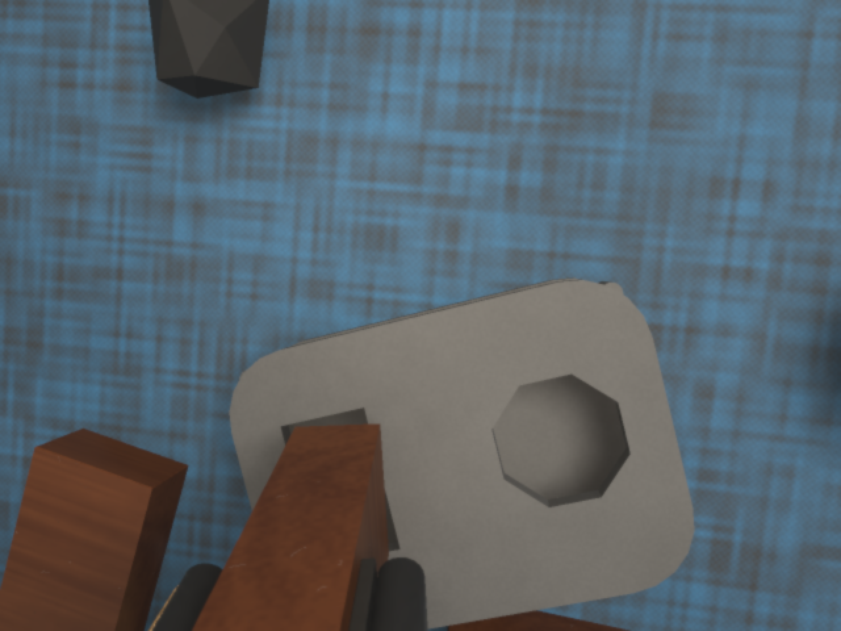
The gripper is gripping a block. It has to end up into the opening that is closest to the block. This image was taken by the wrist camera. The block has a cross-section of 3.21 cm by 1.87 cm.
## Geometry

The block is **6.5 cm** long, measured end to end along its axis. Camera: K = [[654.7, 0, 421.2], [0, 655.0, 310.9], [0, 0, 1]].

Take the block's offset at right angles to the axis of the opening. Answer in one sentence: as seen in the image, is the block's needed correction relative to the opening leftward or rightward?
Its needed correction is leftward.
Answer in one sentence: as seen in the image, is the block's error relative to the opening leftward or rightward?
Its error is rightward.
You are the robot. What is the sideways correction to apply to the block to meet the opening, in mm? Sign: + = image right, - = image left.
-1.7 mm
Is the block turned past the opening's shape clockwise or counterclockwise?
clockwise
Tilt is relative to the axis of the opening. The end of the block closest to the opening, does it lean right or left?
It leans left.
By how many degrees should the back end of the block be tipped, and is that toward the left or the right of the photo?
6°, toward the left.
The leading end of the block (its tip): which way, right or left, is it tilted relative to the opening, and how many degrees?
Left, 6°
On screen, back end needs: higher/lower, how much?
Higher, 9°
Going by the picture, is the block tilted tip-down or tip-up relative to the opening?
tip-up
